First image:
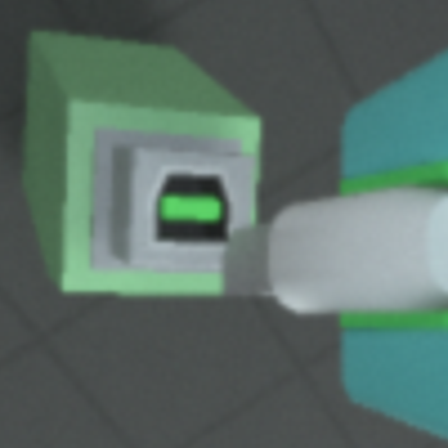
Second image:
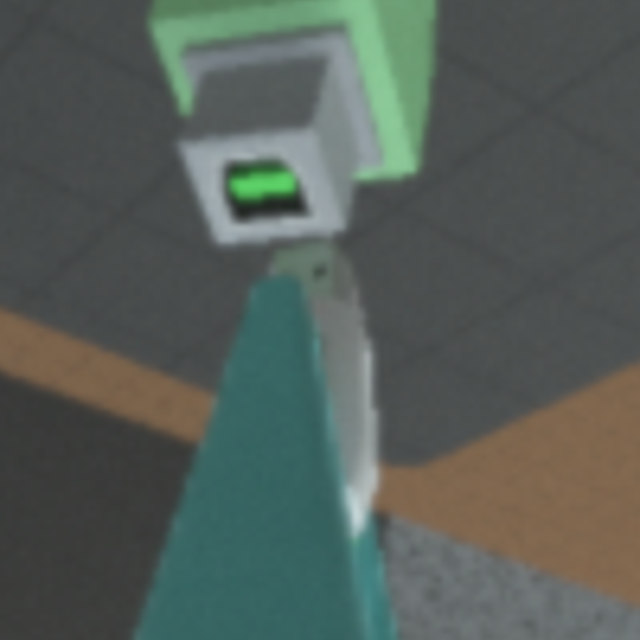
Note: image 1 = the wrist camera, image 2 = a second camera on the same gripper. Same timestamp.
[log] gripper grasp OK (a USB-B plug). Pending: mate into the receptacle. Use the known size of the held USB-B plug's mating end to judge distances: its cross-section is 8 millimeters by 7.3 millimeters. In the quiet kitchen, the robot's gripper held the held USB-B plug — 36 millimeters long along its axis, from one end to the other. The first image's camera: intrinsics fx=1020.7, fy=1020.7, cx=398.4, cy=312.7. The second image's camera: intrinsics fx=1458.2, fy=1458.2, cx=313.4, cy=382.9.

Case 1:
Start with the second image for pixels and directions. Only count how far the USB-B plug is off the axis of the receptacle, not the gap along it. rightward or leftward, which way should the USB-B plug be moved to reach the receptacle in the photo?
leftward
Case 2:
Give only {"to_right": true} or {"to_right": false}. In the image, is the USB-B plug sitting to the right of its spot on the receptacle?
{"to_right": true}
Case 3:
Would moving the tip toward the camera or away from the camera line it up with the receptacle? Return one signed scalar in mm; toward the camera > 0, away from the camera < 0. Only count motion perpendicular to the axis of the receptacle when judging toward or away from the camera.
2.5
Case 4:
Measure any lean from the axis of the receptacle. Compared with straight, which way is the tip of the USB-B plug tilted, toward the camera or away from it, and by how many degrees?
Away from the camera, 12°
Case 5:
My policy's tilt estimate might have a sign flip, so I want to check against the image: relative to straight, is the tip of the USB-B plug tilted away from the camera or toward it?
The tip is tilted away from the camera.
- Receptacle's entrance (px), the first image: x=193, y=208
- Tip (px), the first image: x=254, y=263
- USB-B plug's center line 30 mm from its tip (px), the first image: x=417, y=249
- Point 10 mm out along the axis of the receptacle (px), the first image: x=215, y=213
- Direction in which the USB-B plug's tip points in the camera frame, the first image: [-0.59, 0.00, 0.81]
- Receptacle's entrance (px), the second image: x=262, y=189
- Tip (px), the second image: x=312, y=275
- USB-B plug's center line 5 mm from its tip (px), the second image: x=312, y=302
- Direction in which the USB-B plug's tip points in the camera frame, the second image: [0.00, -0.59, 0.81]
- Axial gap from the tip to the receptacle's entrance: 7.8 mm
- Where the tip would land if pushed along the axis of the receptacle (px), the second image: x=323, y=224
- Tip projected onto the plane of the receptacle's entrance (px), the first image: x=234, y=256
